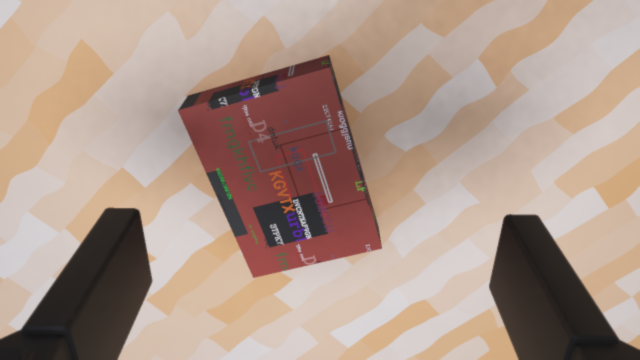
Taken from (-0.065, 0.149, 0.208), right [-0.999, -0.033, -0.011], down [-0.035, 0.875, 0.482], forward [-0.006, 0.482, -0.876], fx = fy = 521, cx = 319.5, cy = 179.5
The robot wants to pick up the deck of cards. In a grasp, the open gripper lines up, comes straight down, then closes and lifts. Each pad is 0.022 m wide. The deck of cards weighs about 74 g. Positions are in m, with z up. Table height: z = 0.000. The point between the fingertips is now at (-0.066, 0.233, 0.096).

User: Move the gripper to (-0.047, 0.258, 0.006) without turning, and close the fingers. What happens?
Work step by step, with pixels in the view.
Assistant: Open fingertips: (172, 171) and (382, 175)
Their height above the table: 0.006 m
Way in: clear.
The fingers overlap it by 0.011 m from their tips.
Width at the pads: 0.069 m
Once gripped, the pads press on it about 15° from head-on.
Weight: about 74 g
Center of mass: (288, 174), 0.001 m horizontally from the middle of where it's gripped
The pads can hold that.
Answer: It's held firmly, and lifts cleanly.

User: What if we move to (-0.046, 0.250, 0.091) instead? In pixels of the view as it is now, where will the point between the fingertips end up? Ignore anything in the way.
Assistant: (250, 287)

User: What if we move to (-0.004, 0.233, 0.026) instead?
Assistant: (160, 135)

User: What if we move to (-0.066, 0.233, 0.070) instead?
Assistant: (321, 199)
